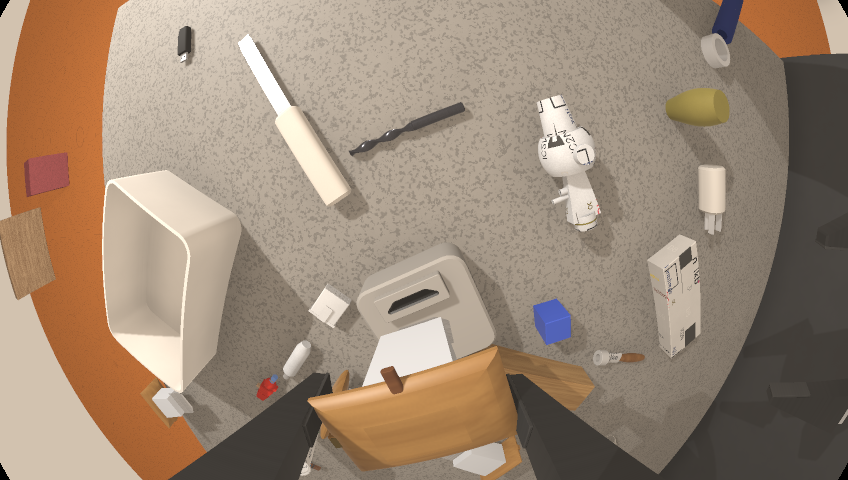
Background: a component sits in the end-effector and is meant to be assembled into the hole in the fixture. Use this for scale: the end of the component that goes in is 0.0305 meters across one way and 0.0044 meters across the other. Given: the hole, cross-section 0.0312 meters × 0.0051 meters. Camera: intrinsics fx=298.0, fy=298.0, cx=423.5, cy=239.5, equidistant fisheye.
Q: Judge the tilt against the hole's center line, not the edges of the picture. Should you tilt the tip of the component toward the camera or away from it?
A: toward
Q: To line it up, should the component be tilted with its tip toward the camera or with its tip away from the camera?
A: Tilt it 6° with its tip toward the camera.
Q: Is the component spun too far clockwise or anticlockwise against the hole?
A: clockwise
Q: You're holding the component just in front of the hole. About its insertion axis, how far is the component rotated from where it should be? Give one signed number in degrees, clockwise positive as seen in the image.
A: +6°
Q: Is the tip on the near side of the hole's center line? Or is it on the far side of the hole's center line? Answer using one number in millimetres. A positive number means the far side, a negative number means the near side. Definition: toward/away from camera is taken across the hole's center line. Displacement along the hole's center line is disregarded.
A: -0.4
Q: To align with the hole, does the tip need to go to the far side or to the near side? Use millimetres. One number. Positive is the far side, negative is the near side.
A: 0.4
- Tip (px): (418, 326)
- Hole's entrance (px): (411, 300)
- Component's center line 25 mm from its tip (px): (418, 352)
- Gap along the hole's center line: 28.0 mm
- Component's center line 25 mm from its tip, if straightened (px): (417, 357)
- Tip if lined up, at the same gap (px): (409, 326)
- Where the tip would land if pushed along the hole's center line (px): (419, 300)
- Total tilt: 6 degrees
